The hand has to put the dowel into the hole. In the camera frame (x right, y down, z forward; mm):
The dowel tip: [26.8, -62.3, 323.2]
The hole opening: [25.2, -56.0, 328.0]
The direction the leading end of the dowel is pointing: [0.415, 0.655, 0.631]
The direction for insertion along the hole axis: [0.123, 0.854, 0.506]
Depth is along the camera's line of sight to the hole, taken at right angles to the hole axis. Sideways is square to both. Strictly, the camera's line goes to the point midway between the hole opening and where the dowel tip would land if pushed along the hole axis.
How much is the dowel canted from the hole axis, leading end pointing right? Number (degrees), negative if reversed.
17

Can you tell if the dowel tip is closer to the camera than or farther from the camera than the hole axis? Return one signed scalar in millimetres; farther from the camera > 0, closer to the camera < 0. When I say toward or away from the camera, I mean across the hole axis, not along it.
-0.9

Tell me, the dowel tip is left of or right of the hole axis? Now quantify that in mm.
2.6 mm right

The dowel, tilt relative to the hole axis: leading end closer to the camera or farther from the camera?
Farther
